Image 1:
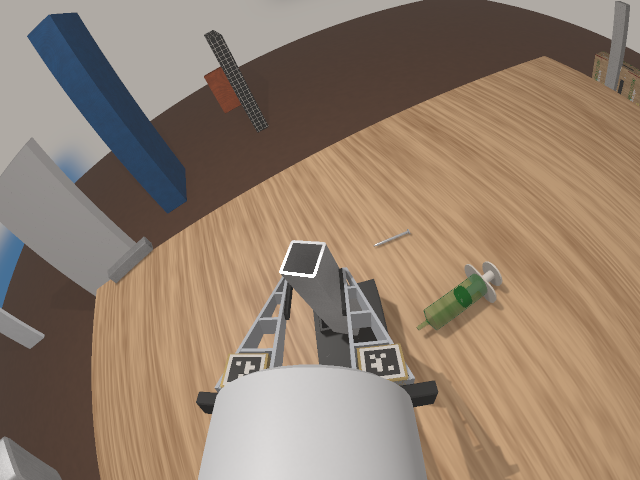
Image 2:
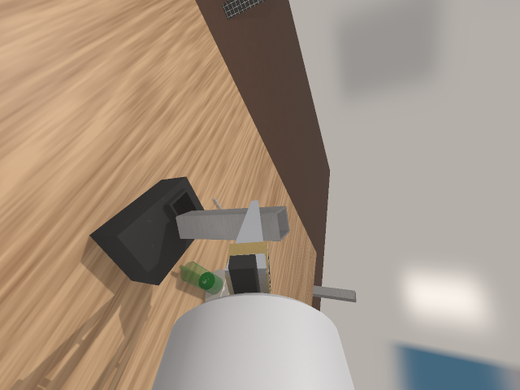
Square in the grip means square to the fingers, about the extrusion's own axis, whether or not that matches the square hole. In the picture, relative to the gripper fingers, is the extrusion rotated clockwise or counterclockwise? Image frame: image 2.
It's rotated clockwise.

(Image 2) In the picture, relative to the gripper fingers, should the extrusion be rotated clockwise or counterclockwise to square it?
It should be rotated counterclockwise.

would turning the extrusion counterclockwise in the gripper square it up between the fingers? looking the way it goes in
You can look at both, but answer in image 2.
yes

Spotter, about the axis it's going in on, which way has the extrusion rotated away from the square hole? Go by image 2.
Clockwise

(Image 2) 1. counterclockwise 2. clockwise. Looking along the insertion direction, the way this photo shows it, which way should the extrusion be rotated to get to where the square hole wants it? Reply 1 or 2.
1

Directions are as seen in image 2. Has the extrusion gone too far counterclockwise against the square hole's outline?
No

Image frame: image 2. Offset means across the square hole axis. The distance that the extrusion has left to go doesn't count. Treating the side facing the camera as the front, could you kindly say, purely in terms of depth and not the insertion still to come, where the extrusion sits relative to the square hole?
In front of it

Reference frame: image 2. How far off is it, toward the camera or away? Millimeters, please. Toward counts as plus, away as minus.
+1.2 mm

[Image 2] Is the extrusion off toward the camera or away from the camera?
toward the camera

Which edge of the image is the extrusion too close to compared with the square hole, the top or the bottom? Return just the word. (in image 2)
bottom
